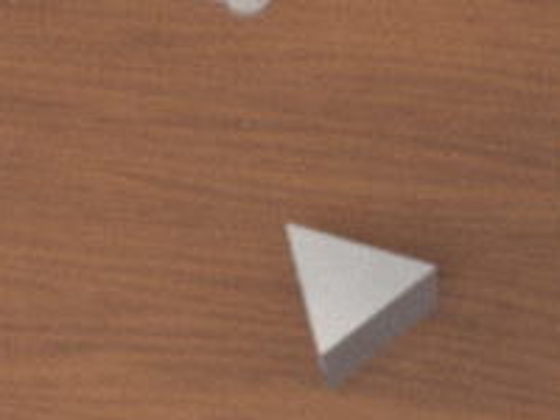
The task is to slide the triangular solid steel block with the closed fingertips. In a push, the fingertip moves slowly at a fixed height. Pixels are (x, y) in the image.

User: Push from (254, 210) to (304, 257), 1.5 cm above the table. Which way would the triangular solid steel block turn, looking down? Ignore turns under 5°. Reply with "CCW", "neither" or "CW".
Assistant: neither
